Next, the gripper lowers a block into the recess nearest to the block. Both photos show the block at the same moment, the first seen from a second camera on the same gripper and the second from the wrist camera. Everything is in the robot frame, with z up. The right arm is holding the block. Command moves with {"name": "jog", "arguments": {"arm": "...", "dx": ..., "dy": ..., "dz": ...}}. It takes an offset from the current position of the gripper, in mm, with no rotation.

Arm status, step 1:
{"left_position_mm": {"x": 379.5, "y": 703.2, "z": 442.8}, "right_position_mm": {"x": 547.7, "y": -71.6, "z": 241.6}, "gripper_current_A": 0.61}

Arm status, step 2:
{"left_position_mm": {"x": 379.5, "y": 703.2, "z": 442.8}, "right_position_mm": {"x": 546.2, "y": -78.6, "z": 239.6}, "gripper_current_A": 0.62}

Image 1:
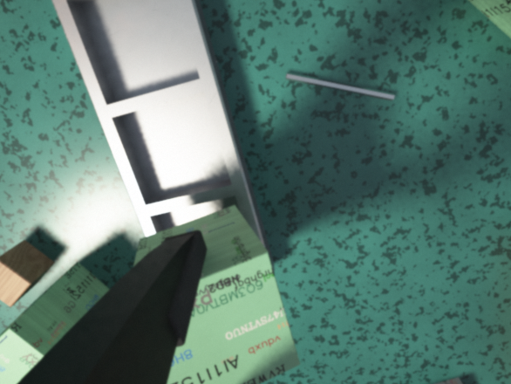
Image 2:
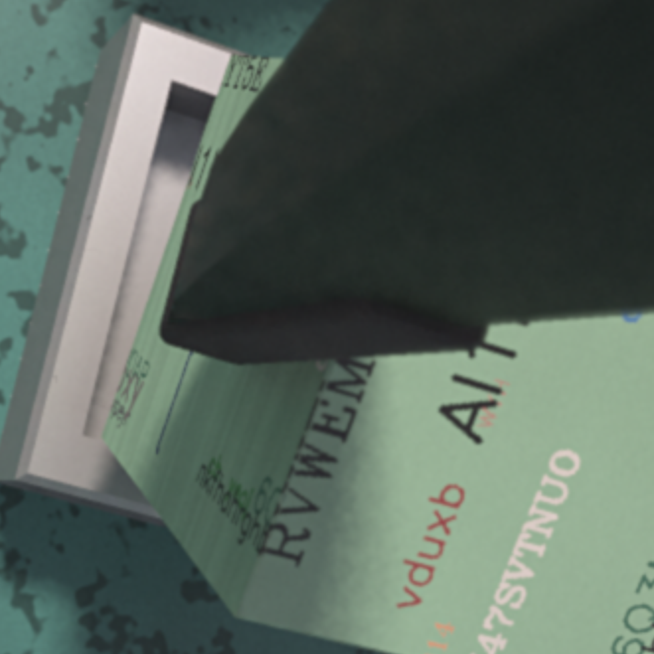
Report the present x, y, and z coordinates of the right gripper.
{"x": 546.2, "y": -78.6, "z": 239.6}
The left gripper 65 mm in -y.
{"name": "jog", "arguments": {"arm": "left", "dx": 0.0, "dy": -65.0, "dz": 0.0}}
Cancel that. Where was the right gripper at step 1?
{"x": 547.7, "y": -71.6, "z": 241.6}
